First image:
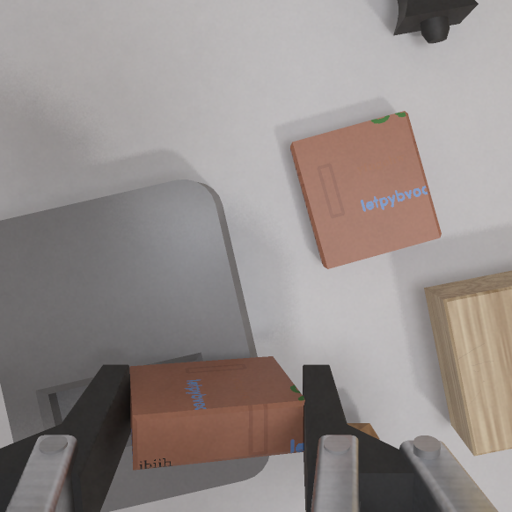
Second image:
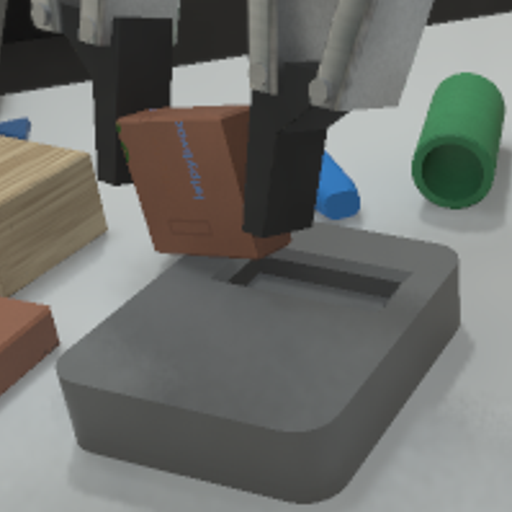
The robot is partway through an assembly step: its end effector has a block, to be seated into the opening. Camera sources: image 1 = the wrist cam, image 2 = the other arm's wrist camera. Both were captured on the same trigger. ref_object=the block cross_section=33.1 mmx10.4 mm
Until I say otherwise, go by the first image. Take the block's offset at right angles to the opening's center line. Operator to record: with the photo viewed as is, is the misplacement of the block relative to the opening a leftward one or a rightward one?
Rightward
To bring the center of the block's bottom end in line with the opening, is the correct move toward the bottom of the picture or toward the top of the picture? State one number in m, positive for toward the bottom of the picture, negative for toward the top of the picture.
0.0074
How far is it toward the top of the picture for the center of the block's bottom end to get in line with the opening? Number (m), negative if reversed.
-0.0074
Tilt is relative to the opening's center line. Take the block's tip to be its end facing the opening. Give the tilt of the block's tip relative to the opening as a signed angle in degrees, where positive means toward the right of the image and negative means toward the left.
-14°
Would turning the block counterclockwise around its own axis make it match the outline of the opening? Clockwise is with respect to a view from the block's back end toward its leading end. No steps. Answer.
Yes
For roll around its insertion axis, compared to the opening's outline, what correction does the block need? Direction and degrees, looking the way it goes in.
Counterclockwise 13°
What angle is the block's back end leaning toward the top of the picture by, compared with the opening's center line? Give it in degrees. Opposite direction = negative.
-4
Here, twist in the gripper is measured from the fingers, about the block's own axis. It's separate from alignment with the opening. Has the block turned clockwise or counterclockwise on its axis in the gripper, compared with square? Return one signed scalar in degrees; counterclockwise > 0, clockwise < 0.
0
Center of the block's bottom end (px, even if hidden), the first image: [202, 381]
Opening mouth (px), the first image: [126, 408]
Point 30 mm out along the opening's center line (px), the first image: [89, 454]
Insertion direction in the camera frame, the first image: [0.00, 0.01, 1.00]
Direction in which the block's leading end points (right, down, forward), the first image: [-0.25, -0.07, 0.97]
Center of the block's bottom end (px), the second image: [223, 249]
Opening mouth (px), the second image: [312, 275]
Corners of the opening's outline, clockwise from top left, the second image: [222, 276], [255, 247], [401, 275], [374, 306]
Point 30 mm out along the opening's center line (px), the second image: [297, 150]
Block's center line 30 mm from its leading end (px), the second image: [184, 115]
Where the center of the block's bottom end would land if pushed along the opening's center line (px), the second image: [226, 266]
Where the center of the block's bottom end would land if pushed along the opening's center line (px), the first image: [204, 377]
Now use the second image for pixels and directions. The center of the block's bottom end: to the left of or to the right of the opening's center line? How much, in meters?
Left, 0.0182 m
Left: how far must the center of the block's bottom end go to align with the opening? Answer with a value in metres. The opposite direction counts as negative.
-0.0182
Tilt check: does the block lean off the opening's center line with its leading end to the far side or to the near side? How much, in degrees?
Near side, 13 degrees
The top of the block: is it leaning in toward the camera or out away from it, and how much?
Out away from the camera, 13 degrees
